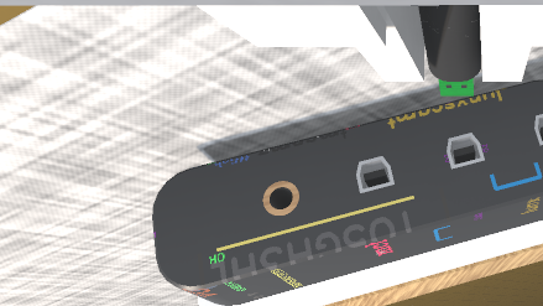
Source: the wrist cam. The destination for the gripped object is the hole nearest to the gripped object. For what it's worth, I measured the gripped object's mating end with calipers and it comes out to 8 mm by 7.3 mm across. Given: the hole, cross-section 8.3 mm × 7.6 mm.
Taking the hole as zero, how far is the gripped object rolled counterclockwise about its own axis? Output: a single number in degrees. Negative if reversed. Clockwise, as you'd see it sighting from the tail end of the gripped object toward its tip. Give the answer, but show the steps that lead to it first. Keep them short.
Across its tip, its midline runs from (441, 82) to (474, 82)
Matched to the hole, that would run from (441, 86) to (473, 78)
So it's rolled about 16° clockwise
=> -16
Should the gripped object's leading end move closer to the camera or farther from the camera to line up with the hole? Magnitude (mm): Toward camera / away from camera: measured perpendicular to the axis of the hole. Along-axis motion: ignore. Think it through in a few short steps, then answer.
Tip at (457, 82), hole at (464, 150)
Gap along the axis ≈ 45.6 mm
Pushed straight in, it lands at (463, 148)
Its miss has a component of 1.8 px farther from the camera
Scale that way ≈ 3.11 px/mm
Offset = 1.8 / 3.11 = 0.6 mm
=> Closer, 0.6 mm
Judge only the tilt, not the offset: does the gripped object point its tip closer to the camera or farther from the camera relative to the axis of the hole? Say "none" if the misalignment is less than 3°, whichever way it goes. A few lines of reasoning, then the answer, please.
Tip at (457, 82)
30 mm back along its center line: (451, 19)
If it were straight, that would be at (451, 19)
The difference has a component of 0.2 px closer to the camera
At about 4.23 px/mm, that's 0.2 / 4.23 = 0.0 mm
Its tail end leans asin(0.0 / 30) = 0° that way
=> none
